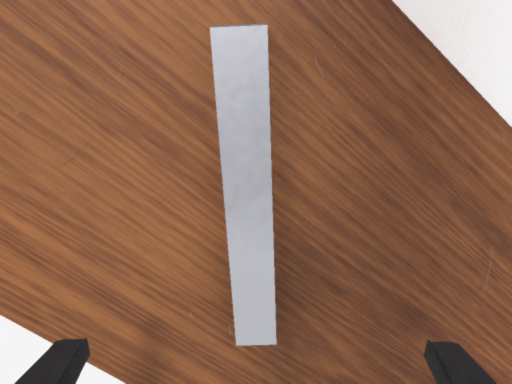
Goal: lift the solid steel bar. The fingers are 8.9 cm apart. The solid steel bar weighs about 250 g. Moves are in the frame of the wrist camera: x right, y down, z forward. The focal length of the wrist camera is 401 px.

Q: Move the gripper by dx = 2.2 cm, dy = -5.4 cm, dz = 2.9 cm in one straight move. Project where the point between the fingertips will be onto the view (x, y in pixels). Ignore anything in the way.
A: [321, 152]

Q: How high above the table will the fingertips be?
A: 1.3 cm

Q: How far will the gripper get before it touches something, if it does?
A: All the way
